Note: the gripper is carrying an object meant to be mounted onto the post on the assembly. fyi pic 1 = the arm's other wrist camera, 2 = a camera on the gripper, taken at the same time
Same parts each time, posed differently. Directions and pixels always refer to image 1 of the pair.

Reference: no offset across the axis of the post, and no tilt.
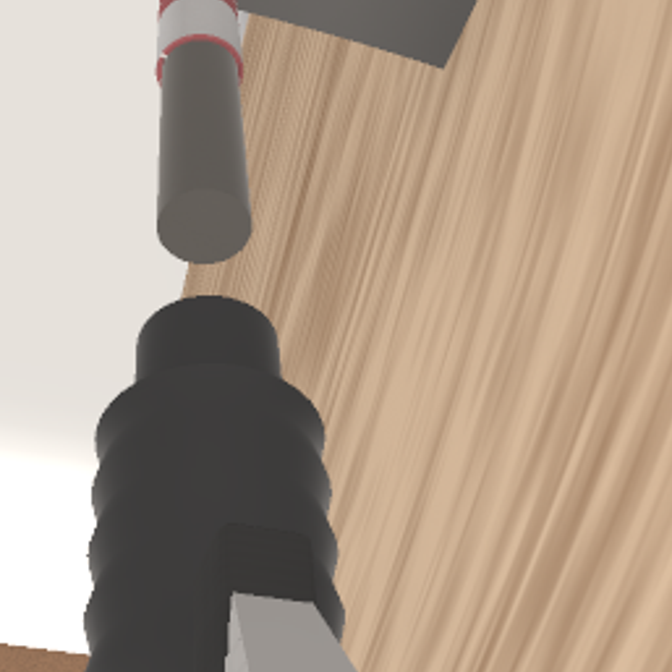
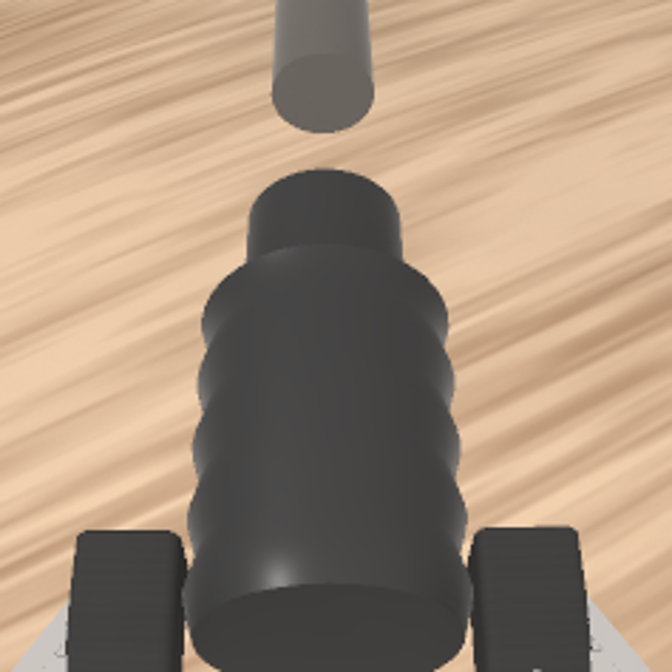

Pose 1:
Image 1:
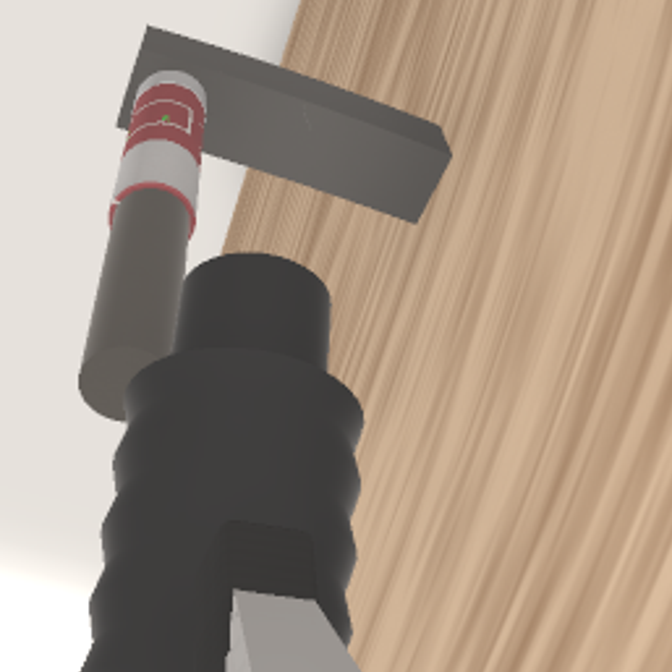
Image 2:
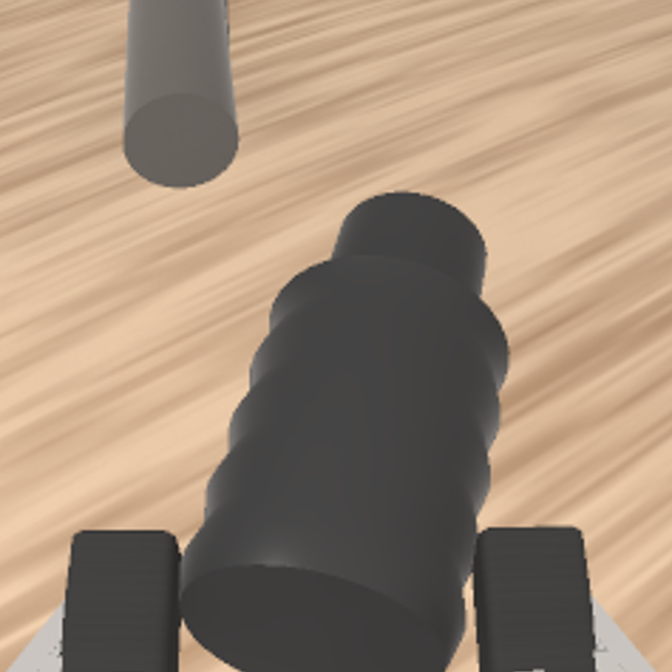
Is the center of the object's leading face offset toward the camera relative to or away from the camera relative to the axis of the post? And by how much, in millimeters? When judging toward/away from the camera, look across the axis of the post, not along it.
toward, 27 mm
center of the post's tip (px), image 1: (126, 385)
